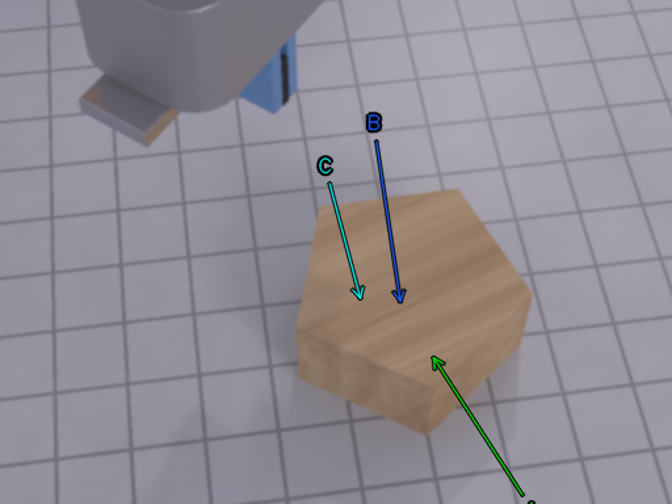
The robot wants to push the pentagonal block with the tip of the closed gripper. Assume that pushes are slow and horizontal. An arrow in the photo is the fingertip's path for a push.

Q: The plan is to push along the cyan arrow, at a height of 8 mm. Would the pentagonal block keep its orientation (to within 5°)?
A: No.
